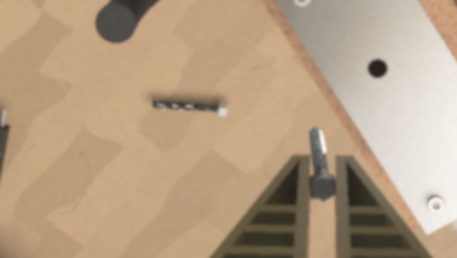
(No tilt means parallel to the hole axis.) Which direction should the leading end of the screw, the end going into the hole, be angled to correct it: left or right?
right
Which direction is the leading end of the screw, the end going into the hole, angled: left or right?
left
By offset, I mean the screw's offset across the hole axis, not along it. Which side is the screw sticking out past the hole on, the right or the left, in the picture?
left
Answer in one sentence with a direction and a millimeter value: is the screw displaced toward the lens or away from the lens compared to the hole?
It is displaced 11 mm away from the lens.
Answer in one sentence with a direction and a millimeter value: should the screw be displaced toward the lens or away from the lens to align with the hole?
It should be displaced 11 mm toward the lens.
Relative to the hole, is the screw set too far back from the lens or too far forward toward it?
Too far back from the lens, 11 mm.
